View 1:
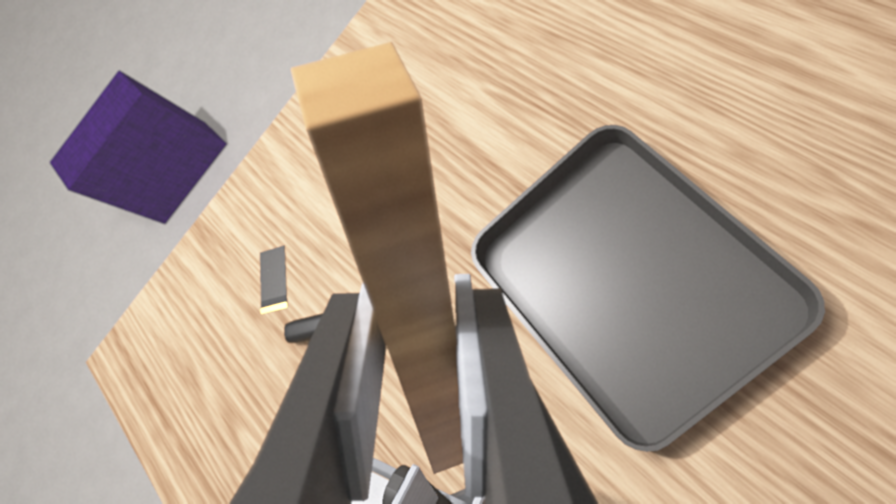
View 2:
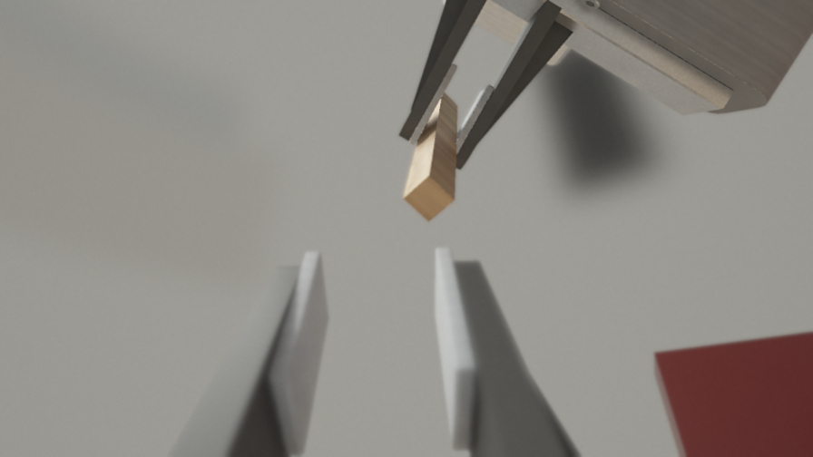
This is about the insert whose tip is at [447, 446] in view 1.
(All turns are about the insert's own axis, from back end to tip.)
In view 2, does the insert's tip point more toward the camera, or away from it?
Toward

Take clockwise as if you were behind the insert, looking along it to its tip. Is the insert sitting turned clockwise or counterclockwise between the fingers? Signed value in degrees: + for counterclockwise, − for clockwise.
+17

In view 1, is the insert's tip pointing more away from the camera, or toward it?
Away

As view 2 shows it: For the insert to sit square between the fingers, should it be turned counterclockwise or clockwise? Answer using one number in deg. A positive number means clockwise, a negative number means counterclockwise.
-17
